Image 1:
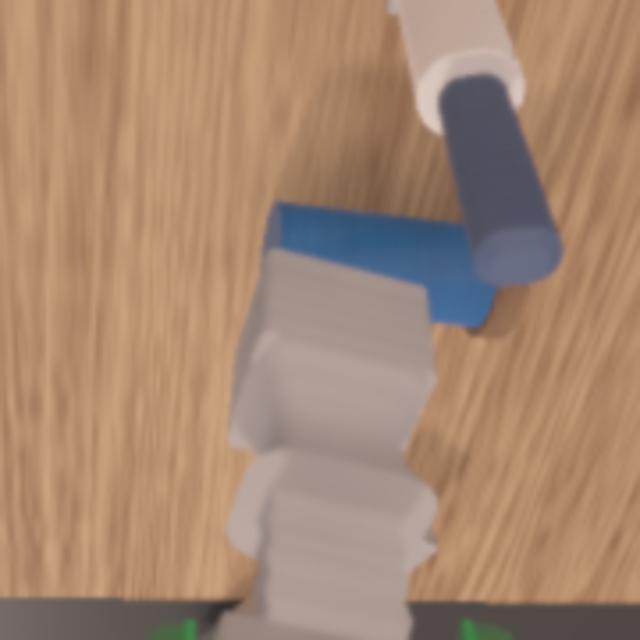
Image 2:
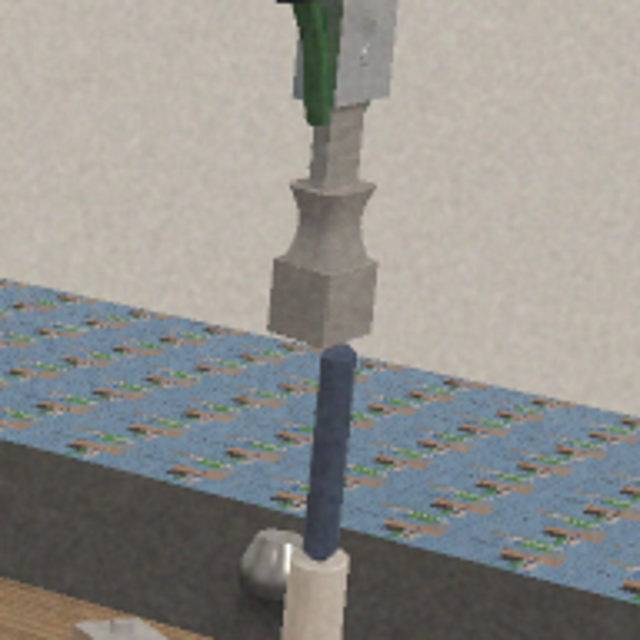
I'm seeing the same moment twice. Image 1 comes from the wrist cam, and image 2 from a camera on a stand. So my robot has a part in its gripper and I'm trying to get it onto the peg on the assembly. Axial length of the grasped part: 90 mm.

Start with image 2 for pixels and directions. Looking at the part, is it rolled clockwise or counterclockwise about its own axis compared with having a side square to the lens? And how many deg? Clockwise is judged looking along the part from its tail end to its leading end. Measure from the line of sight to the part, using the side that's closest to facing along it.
34 degrees clockwise

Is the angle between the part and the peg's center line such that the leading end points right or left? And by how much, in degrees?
0 degrees

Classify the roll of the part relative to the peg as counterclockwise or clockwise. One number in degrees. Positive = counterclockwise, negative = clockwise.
-23

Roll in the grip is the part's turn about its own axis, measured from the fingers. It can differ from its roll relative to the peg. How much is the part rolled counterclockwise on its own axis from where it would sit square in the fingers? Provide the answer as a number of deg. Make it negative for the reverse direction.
-14

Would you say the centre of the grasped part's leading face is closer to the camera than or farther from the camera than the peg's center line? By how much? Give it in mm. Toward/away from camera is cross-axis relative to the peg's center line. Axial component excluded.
26 mm closer

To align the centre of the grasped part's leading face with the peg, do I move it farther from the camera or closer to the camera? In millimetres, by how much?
26 mm farther

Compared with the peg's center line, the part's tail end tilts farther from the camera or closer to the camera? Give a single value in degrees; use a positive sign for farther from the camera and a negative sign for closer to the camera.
-1

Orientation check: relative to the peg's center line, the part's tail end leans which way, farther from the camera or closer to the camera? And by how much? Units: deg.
1 degree closer

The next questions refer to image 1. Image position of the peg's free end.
[520, 264]

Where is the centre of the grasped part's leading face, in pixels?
[328, 324]

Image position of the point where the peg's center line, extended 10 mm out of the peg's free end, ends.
[532, 305]

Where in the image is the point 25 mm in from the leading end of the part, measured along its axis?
[329, 447]

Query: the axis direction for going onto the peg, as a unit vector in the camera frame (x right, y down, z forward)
[0.02, -0.68, 0.73]

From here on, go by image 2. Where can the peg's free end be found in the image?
[340, 346]

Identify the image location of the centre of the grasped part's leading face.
[319, 332]

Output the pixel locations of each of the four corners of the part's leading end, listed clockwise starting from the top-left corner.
[264, 331], [315, 314], [373, 332], [324, 349]

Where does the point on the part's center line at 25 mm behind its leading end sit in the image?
[328, 232]

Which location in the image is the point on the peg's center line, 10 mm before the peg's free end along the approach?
[343, 307]

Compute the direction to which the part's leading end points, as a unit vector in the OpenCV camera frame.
[-0.09, 0.99, 0.06]

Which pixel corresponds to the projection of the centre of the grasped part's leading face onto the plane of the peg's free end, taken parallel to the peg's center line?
[315, 373]

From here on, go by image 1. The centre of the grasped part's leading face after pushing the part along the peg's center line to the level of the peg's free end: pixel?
[325, 281]

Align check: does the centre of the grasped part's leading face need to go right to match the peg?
Yes
